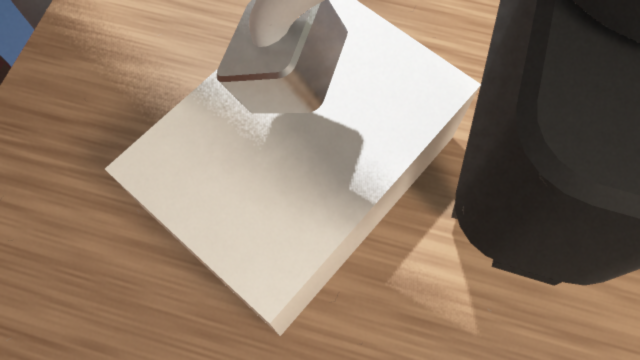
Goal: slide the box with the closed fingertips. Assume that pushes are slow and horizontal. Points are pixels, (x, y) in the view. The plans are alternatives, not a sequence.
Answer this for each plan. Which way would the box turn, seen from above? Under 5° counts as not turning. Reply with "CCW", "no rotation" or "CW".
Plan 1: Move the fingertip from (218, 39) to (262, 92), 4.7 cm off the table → no rotation
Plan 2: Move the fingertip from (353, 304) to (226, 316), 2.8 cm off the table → CW
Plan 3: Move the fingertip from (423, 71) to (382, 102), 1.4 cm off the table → no rotation
